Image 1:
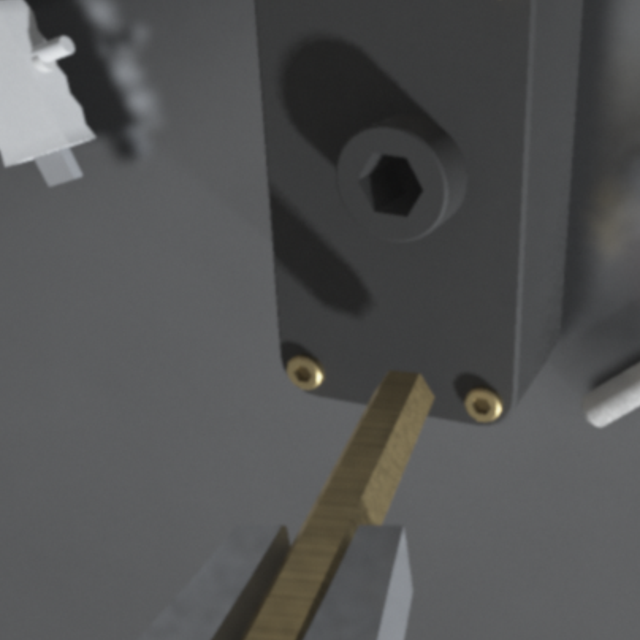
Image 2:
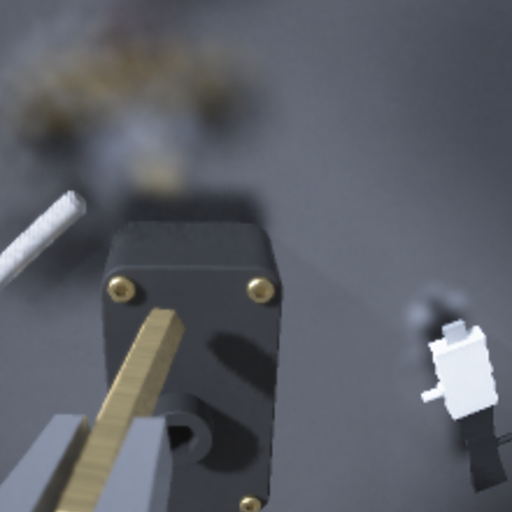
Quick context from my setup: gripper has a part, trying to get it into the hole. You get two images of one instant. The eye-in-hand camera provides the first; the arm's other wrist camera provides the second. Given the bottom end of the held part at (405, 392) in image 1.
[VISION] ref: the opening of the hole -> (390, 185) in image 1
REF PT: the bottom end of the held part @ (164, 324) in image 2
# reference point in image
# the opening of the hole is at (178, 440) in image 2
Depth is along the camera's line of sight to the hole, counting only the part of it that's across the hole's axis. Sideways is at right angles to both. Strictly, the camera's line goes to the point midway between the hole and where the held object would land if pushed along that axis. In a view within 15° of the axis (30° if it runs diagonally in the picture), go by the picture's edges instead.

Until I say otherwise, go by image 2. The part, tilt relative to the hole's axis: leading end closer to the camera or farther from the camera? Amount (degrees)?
0 degrees
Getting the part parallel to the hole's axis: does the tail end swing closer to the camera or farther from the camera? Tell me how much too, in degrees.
0 degrees
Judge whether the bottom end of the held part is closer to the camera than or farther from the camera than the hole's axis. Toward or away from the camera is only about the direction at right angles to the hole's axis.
closer
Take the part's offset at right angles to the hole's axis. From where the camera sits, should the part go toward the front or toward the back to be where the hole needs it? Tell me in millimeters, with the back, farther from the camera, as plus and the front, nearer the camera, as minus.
+33.8 mm
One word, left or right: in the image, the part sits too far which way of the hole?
left
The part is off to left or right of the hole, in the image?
Left
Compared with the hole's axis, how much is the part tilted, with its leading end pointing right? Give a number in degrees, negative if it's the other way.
11
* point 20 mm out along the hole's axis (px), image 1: (325, 222)
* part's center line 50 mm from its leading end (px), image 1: (308, 595)
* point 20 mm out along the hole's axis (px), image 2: (178, 494)
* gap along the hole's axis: 1.1 mm
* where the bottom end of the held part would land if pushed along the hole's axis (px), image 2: (164, 322)
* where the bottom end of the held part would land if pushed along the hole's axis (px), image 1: (408, 389)
